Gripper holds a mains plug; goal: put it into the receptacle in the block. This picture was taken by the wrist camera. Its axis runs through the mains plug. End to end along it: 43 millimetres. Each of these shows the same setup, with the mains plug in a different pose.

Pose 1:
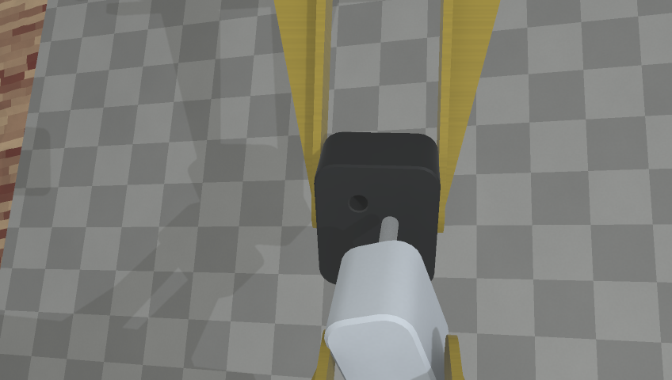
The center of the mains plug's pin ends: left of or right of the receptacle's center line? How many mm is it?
right, 12.0 mm
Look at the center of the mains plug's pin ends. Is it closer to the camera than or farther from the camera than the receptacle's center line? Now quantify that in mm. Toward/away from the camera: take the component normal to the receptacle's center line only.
closer, 0.3 mm
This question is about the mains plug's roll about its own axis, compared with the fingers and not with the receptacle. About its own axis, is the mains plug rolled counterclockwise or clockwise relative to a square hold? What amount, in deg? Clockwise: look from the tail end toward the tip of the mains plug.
counterclockwise, 19 degrees
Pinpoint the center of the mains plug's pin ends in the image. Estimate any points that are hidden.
(401, 249)
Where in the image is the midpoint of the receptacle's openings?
(358, 231)
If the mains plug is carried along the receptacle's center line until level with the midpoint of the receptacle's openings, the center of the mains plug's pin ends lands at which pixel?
(401, 234)
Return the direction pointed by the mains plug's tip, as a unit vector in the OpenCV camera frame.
[0.16, -0.55, 0.82]

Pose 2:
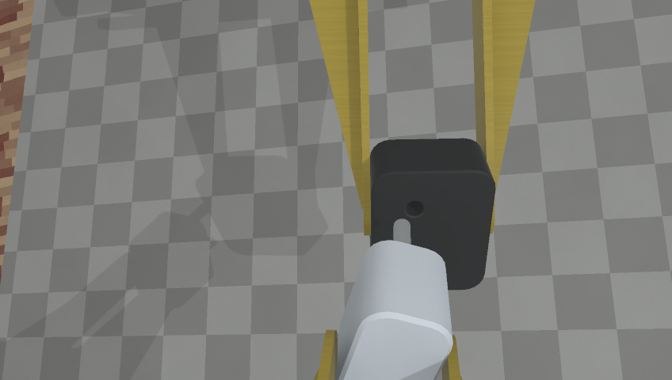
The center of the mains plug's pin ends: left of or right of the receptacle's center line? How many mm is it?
left, 6.6 mm
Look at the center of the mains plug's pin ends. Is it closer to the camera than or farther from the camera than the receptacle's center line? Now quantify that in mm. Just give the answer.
closer, 3.2 mm
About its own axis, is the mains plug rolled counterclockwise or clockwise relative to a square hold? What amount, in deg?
clockwise, 16 degrees
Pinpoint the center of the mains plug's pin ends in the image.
(391, 251)
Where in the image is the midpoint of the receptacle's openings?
(413, 236)
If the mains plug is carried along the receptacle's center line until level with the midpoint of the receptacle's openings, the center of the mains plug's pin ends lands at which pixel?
(389, 230)
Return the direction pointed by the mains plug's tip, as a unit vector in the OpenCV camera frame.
[0.09, -0.53, 0.84]

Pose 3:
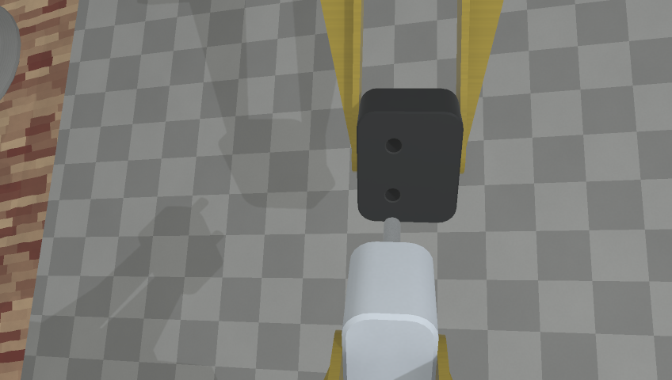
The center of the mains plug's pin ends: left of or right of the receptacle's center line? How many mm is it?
0.0 mm
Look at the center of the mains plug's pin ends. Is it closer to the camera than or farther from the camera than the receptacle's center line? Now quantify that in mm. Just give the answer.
0.0 mm
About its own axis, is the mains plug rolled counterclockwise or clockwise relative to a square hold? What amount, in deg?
0 degrees
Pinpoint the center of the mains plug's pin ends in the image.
(391, 251)
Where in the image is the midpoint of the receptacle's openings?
(393, 171)
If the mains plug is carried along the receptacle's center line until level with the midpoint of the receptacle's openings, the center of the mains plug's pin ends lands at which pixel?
(393, 171)
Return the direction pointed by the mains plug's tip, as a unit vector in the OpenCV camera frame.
[0.09, -0.53, 0.84]

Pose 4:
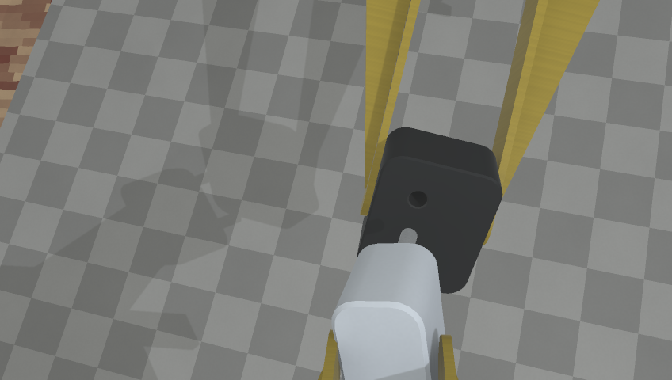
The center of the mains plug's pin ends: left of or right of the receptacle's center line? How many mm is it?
right, 1.7 mm
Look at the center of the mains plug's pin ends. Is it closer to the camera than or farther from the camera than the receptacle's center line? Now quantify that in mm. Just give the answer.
farther, 4.6 mm
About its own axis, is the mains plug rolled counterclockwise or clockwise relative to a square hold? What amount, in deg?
counterclockwise, 8 degrees
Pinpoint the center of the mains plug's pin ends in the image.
(413, 264)
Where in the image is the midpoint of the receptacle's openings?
(408, 227)
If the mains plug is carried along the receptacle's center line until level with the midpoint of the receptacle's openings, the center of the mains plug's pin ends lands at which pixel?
(414, 240)
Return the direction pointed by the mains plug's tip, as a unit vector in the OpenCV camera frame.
[0.26, -0.42, 0.87]

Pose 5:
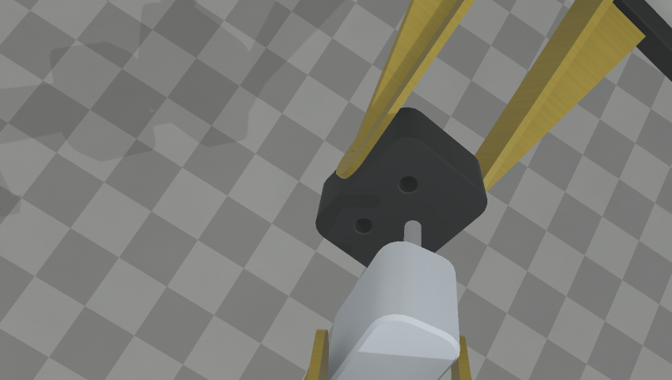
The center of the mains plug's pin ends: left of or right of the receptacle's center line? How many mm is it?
right, 3.3 mm
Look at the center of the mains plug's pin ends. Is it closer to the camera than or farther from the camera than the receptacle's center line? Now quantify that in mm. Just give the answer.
farther, 6.9 mm
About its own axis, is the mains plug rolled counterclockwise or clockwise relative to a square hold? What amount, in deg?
clockwise, 27 degrees
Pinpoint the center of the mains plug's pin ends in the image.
(395, 250)
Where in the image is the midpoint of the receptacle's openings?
(385, 206)
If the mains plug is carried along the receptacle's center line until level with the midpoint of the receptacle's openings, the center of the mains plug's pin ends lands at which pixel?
(396, 226)
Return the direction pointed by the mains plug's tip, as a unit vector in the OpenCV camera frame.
[0.13, -0.54, 0.83]

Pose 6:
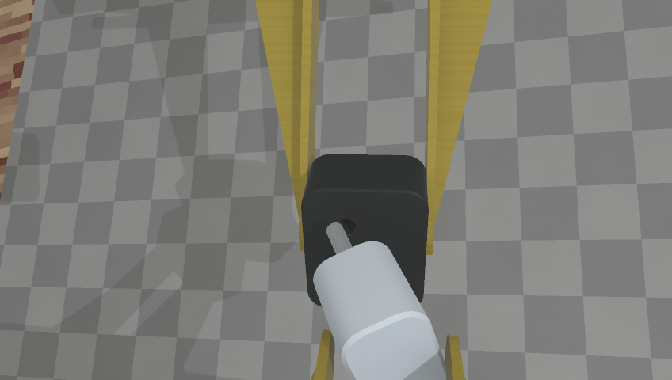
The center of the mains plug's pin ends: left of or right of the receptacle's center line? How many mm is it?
left, 0.6 mm
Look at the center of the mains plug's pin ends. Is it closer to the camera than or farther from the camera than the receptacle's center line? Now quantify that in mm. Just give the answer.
closer, 3.7 mm
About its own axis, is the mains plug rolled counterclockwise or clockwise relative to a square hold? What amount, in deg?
counterclockwise, 17 degrees
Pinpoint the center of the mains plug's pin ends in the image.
(345, 253)
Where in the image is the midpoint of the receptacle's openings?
(347, 255)
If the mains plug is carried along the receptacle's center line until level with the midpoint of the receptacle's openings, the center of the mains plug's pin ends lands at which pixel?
(346, 244)
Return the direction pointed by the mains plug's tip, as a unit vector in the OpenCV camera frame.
[-0.27, -0.52, 0.81]

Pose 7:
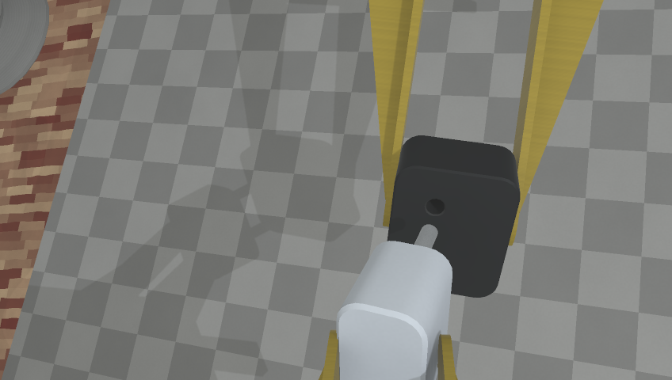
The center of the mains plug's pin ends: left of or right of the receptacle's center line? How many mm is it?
0.0 mm
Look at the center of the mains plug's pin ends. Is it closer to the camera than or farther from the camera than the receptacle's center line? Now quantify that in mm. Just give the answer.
0.0 mm
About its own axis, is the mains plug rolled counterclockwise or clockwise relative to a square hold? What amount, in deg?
0 degrees
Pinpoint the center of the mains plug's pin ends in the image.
(428, 259)
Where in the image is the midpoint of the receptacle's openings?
(430, 234)
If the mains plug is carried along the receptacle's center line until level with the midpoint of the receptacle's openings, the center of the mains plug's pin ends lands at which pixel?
(430, 235)
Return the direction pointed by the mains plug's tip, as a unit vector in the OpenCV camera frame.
[0.36, -0.47, 0.80]

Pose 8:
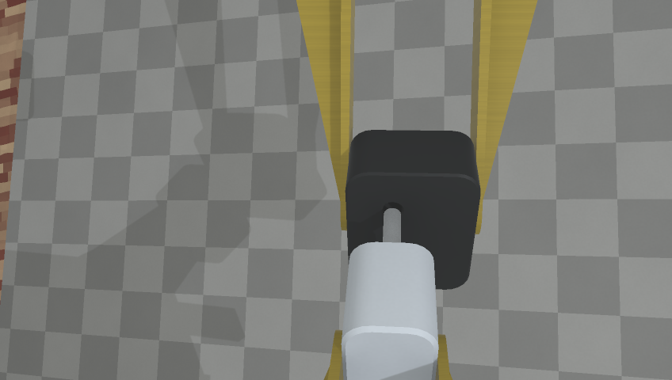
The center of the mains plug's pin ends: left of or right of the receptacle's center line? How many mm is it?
0.0 mm
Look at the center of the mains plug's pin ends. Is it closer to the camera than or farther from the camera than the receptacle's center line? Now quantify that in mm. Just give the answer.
farther, 0.3 mm
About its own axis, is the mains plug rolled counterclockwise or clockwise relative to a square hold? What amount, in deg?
0 degrees
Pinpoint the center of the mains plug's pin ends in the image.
(391, 239)
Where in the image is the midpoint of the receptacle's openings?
(391, 237)
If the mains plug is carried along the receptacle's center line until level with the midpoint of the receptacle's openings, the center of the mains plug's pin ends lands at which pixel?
(391, 238)
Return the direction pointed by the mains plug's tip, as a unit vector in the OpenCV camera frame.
[0.09, -0.64, 0.77]
